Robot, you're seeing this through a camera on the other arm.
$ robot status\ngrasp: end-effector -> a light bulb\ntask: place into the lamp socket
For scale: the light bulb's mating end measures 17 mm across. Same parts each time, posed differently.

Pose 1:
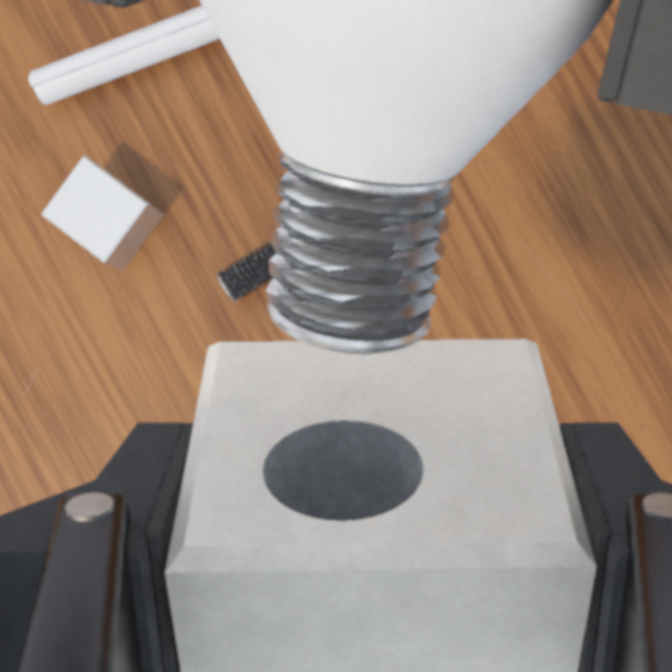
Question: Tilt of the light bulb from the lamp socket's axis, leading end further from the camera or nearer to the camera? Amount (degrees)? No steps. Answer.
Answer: Nearer, 6 degrees

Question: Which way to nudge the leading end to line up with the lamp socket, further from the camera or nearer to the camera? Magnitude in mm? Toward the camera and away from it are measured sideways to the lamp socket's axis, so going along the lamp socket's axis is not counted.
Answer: Nearer, 2.9 mm

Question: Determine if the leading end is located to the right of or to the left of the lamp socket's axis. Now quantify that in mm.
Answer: Right, 0.8 mm

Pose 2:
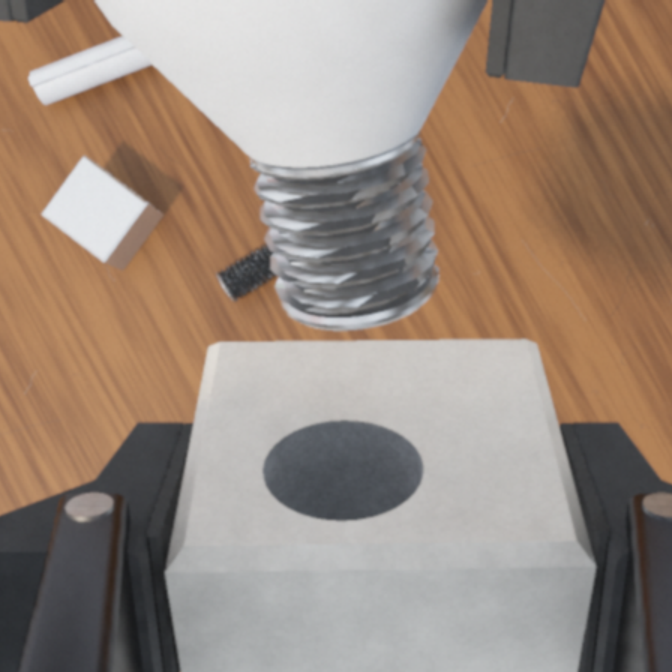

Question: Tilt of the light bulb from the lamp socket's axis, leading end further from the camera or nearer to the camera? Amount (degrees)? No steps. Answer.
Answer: Nearer, 2 degrees

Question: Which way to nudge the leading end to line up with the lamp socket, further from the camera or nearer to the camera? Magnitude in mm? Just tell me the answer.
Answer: Nearer, 6.6 mm

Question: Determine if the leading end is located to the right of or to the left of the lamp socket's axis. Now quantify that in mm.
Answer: Right, 2.0 mm

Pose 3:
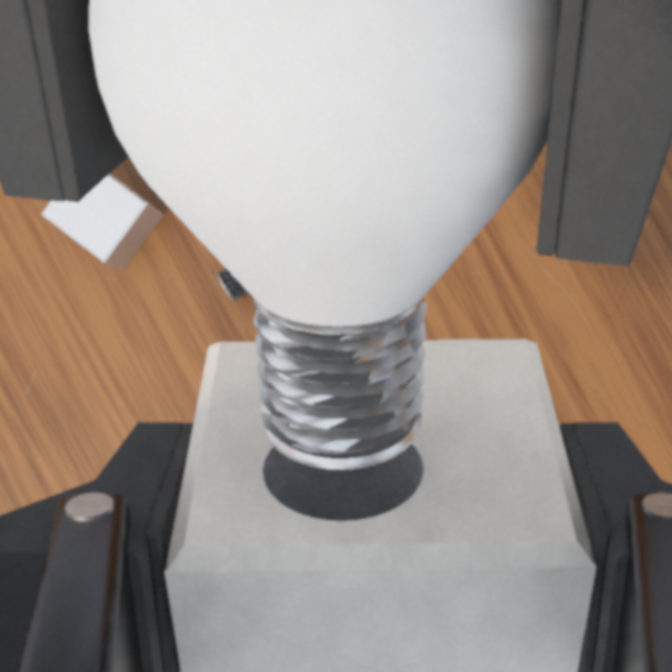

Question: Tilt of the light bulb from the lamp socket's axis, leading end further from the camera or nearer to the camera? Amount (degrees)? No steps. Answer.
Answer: 0 degrees

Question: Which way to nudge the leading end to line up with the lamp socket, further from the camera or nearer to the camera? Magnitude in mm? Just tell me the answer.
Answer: 0.0 mm

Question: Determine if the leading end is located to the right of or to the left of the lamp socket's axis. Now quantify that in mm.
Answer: 0.0 mm

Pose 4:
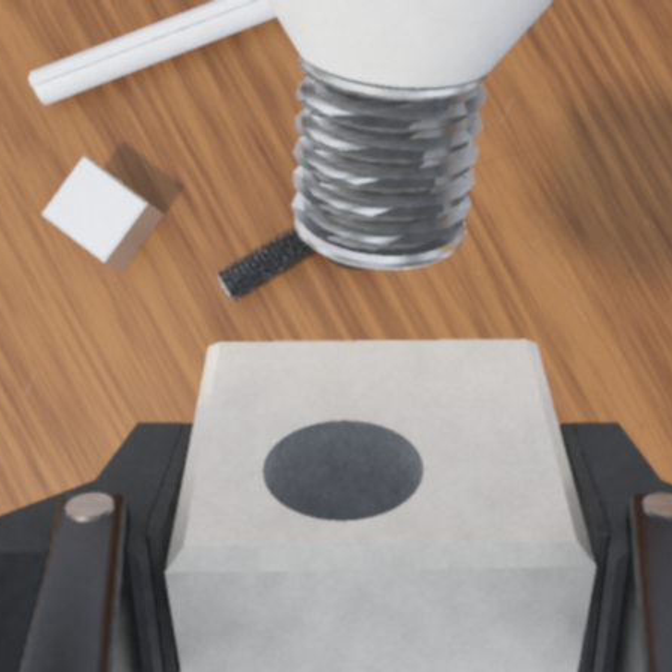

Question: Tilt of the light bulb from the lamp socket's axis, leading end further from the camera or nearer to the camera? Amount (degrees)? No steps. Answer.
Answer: Further, 1 degree

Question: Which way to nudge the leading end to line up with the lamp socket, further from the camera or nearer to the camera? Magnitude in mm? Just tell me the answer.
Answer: Nearer, 3.7 mm

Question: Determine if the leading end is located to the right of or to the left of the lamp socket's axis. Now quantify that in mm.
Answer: Right, 3.8 mm

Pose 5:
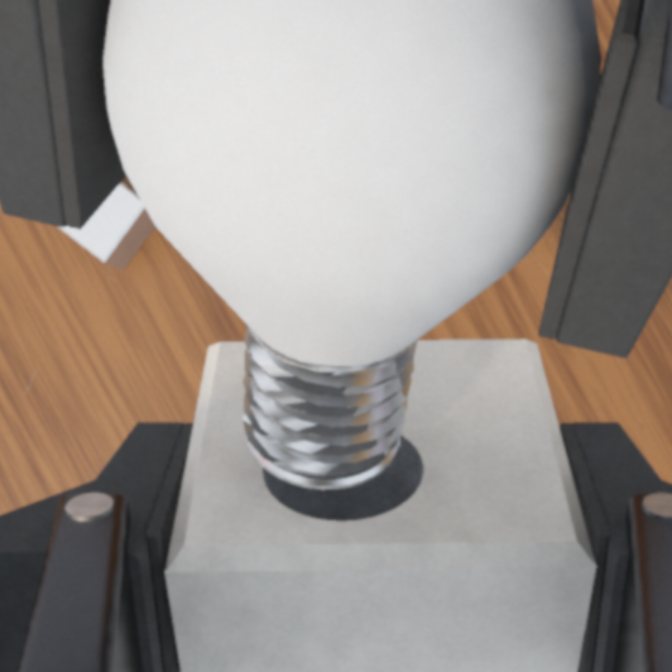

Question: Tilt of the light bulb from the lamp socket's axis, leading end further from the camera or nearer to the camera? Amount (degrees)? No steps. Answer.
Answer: Further, 7 degrees

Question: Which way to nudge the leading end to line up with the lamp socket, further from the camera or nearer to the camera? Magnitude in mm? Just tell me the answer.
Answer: Nearer, 0.6 mm

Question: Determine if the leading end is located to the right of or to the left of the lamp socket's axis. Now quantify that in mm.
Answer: Left, 2.1 mm

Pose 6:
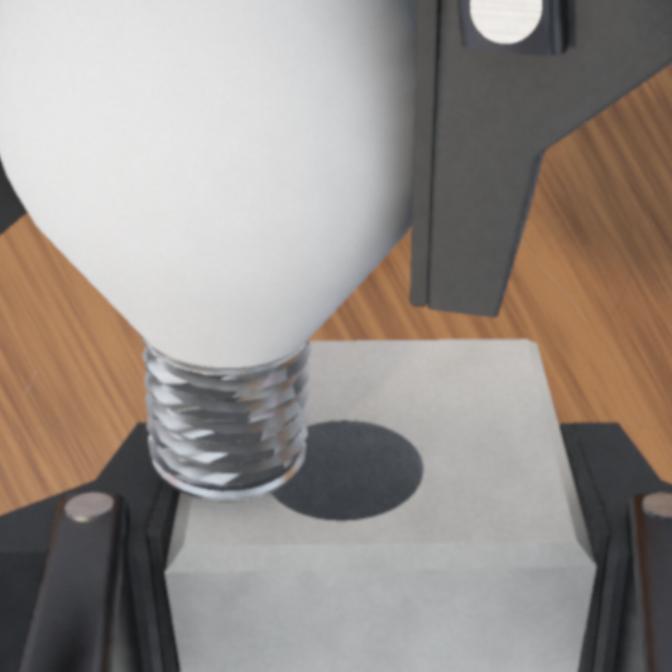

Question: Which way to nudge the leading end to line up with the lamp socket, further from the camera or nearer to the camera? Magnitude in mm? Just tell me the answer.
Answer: Nearer, 2.5 mm

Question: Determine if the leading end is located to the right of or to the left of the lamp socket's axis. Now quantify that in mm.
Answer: Left, 12.3 mm

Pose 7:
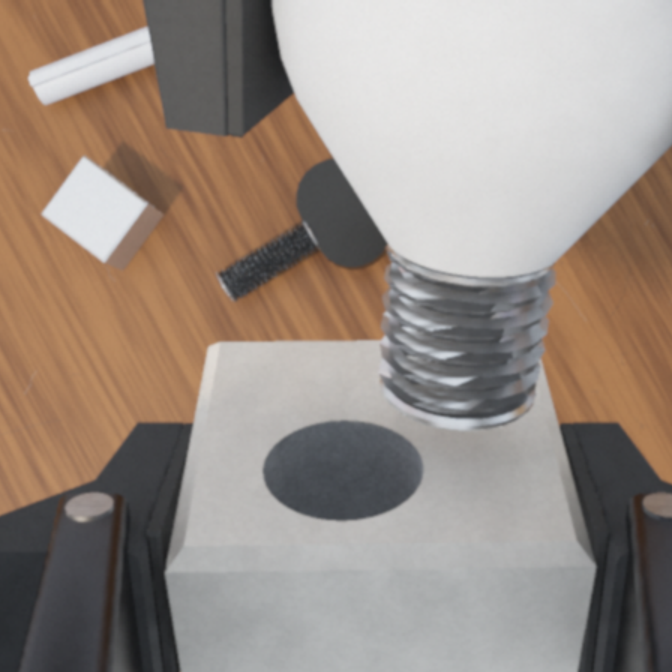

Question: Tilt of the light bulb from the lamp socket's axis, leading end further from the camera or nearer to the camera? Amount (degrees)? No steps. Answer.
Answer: Nearer, 4 degrees

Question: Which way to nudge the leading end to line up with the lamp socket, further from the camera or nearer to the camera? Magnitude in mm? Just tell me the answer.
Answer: Nearer, 2.8 mm

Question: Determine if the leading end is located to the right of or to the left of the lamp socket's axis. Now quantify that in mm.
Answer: Right, 11.9 mm

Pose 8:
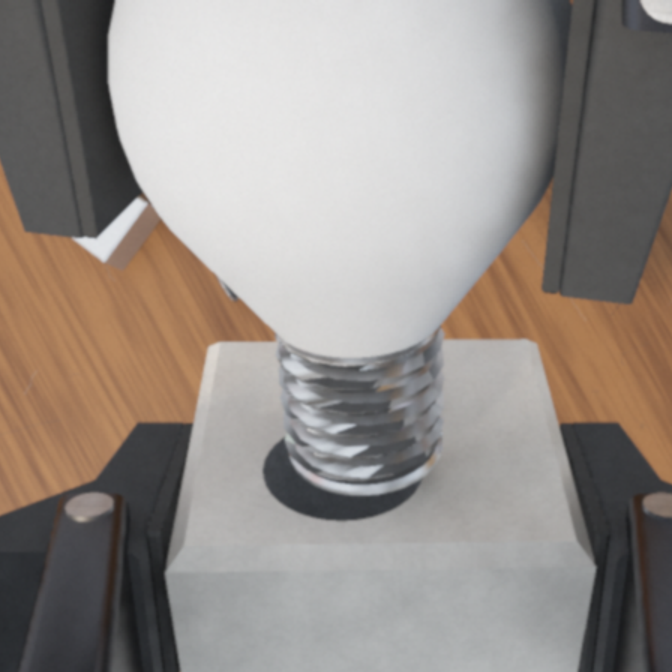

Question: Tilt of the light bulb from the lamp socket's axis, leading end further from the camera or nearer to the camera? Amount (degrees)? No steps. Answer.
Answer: Nearer, 1 degree

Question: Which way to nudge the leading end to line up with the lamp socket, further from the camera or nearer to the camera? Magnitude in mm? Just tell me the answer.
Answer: Nearer, 0.2 mm

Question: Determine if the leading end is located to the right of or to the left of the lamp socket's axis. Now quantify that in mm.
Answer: Right, 2.4 mm
